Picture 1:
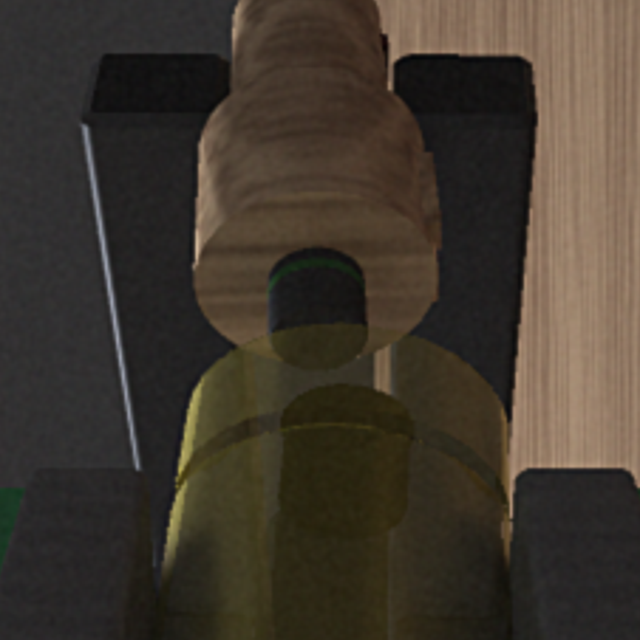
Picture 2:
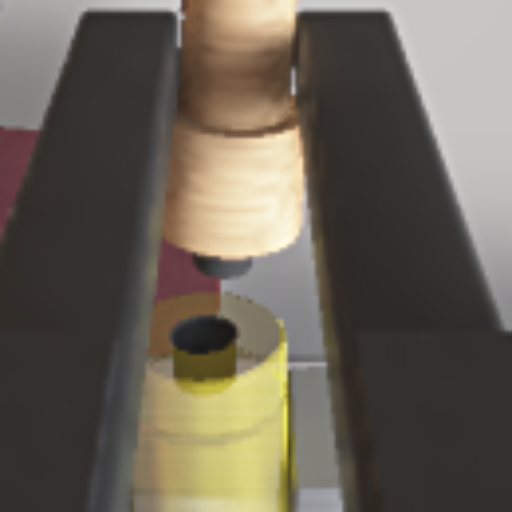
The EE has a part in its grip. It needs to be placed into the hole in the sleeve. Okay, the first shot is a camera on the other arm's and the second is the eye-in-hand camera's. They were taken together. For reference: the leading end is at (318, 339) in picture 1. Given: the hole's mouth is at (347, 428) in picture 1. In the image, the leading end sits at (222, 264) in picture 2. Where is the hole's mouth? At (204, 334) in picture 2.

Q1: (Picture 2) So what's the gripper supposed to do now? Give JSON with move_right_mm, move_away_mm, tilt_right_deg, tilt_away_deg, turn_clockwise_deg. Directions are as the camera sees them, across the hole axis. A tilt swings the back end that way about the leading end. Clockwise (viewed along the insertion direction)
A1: {"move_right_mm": -2.5, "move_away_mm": 4.3, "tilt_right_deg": -5, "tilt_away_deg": 0, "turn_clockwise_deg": 0}
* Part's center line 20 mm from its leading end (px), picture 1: (311, 152)
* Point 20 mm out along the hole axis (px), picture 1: (362, 211)
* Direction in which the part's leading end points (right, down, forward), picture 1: [0.03, 0.68, -0.74]
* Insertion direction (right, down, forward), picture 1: [-0.06, 0.68, -0.73]
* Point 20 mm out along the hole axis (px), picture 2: (198, 179)
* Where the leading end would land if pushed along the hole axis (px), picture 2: (225, 353)
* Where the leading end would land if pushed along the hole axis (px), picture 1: (306, 470)
